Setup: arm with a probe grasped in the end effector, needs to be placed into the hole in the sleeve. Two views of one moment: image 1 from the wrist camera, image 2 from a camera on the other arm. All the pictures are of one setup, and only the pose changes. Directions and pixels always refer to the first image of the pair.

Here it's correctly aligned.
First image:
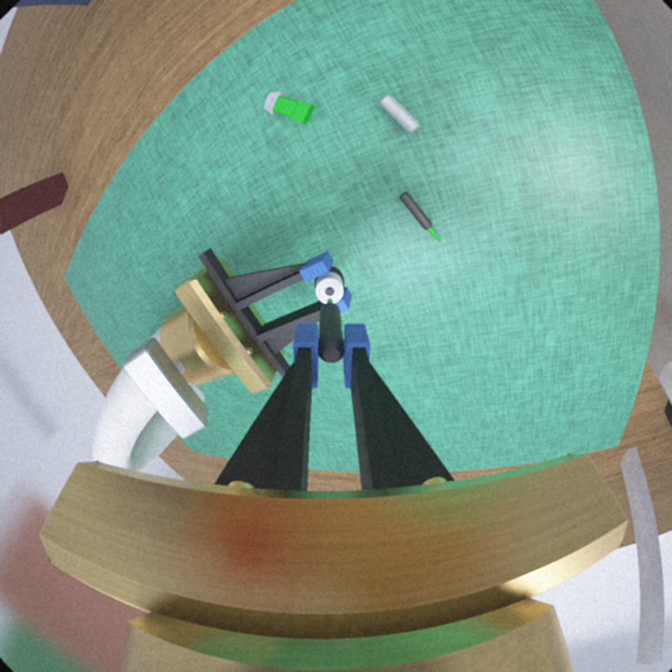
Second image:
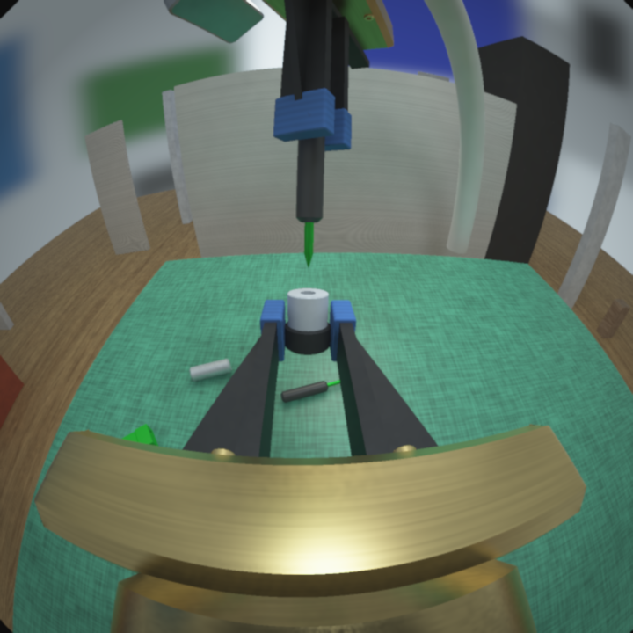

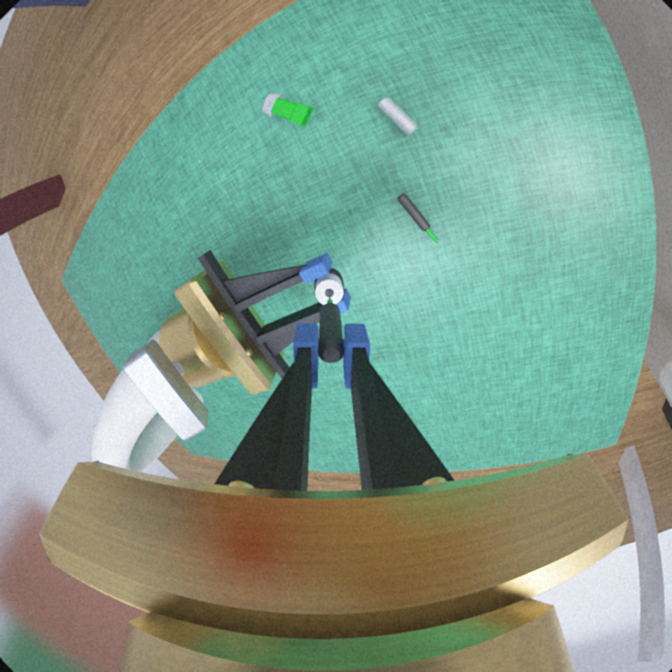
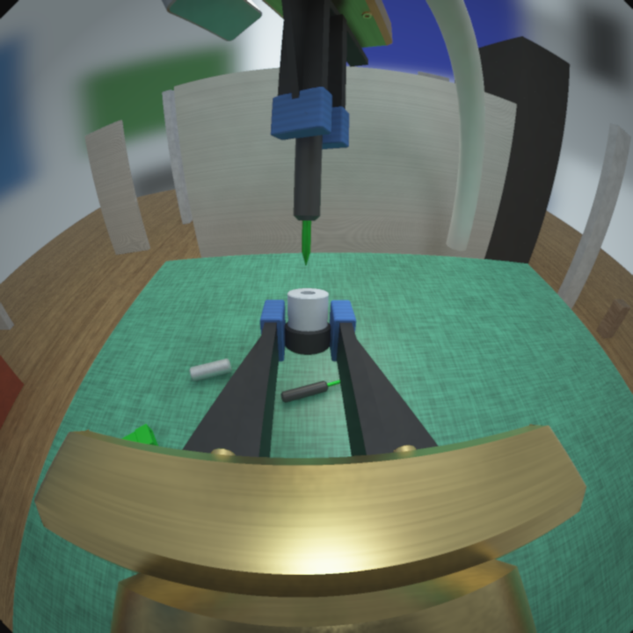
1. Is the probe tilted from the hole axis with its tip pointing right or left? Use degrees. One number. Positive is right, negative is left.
+1
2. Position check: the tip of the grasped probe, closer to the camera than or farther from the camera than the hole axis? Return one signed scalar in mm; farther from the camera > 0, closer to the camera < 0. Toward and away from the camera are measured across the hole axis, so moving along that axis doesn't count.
-1.2
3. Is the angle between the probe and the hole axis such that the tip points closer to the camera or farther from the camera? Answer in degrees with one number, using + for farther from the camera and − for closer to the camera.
0
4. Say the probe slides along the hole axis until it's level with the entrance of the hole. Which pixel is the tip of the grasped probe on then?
(329, 291)
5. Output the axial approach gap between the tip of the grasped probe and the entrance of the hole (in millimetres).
11.4

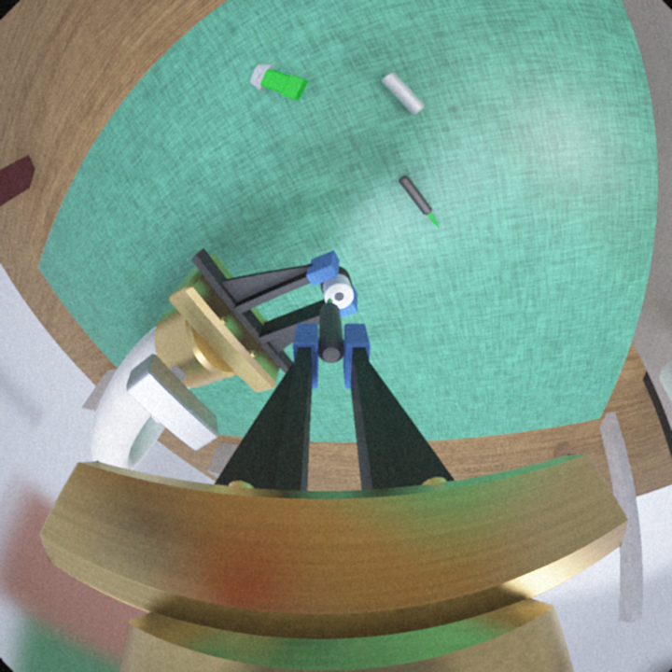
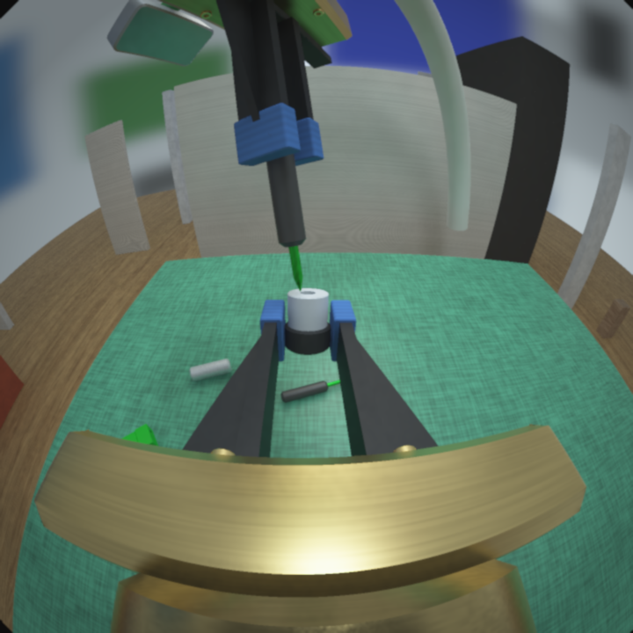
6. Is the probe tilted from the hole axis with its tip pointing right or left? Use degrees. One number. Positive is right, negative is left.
+3
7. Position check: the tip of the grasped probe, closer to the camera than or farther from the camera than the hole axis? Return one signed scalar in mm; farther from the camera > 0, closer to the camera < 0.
-1.7
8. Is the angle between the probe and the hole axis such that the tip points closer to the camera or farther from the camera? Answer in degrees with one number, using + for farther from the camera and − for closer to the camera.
+9
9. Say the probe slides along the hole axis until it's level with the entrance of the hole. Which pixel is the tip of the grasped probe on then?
(329, 296)
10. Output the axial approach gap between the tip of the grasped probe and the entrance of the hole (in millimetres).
1.8

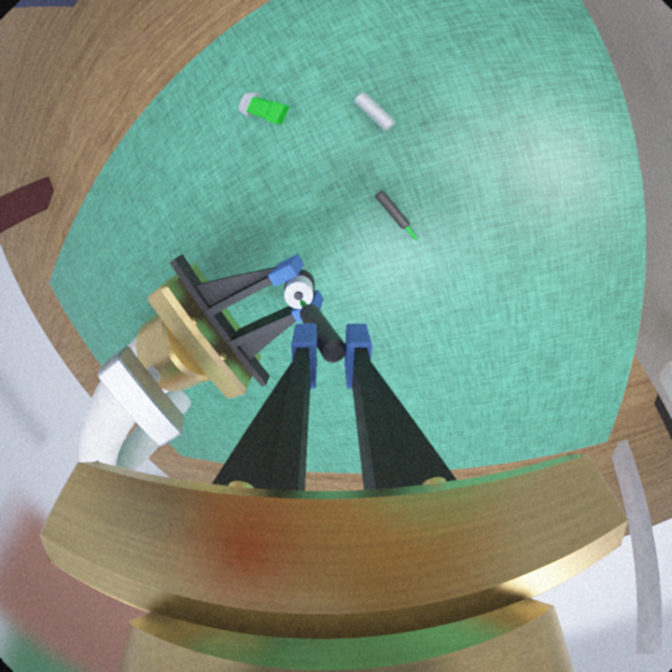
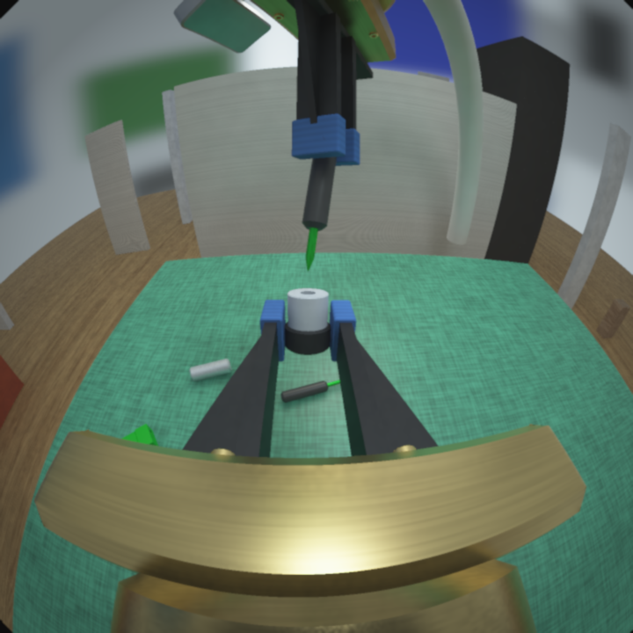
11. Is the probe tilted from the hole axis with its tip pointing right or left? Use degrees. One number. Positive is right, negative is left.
-15
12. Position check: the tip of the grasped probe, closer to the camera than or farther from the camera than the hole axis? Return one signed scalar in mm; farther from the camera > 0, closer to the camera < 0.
-1.2
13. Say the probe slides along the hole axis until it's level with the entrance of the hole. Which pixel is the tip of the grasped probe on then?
(301, 294)
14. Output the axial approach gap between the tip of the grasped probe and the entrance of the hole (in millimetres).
8.7

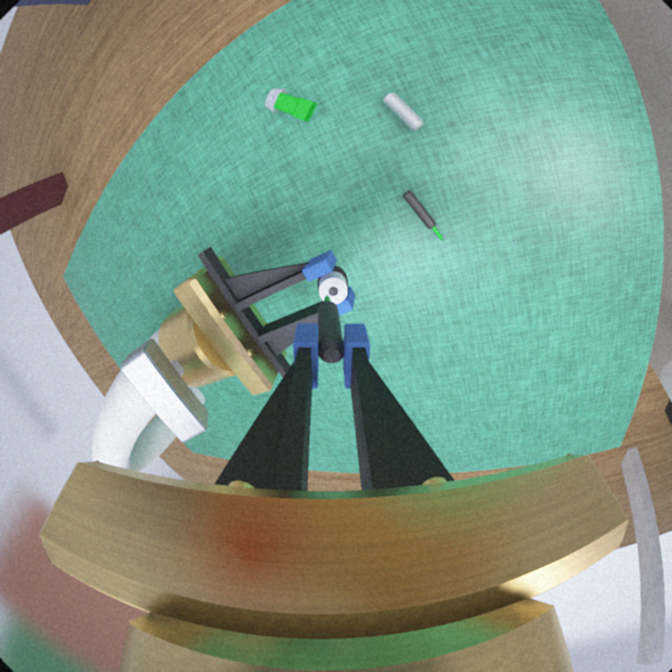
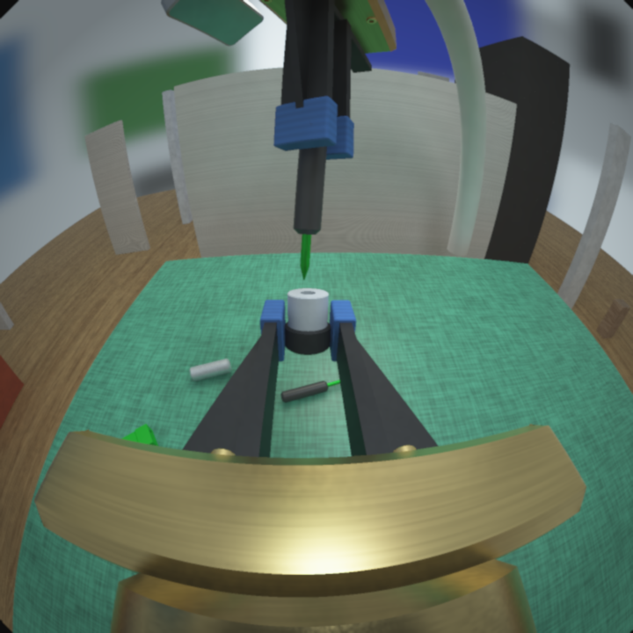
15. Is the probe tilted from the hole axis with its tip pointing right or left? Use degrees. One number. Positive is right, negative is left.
-2
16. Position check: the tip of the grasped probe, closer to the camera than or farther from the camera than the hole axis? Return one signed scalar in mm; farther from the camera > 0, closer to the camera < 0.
-0.1
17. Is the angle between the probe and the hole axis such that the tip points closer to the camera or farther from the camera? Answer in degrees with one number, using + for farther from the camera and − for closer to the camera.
-2
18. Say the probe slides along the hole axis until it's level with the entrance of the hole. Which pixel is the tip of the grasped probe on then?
(326, 291)
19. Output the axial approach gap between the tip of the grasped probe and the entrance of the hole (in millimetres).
6.0

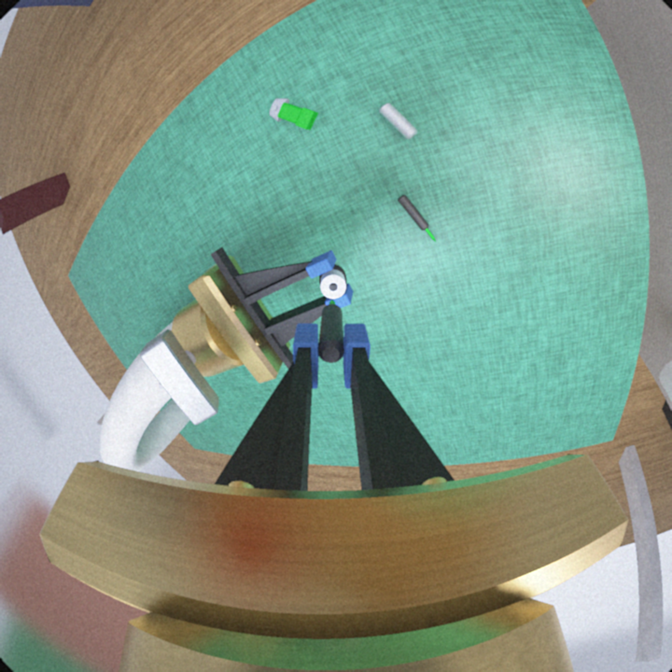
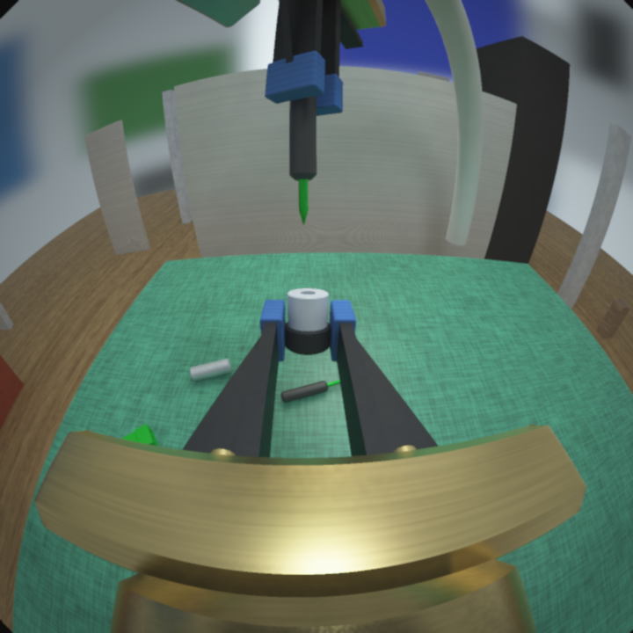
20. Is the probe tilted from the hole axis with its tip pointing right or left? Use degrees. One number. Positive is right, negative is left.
+2
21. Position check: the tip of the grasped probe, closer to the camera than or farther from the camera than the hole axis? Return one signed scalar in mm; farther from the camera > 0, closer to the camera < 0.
-1.9
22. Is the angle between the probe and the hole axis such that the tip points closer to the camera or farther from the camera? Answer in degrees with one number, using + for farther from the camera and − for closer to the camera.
+2
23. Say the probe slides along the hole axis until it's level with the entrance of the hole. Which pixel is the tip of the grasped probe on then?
(331, 284)
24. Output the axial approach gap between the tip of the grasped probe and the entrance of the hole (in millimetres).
28.0
